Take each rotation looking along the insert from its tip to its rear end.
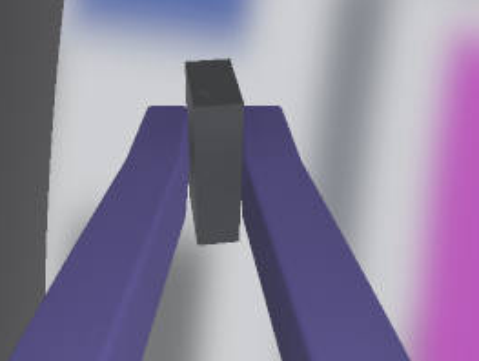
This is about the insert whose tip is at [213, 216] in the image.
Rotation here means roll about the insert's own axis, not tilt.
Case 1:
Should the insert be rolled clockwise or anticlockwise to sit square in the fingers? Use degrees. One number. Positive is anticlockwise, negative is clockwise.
8
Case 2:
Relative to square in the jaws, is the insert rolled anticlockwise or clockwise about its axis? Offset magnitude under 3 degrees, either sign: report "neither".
clockwise
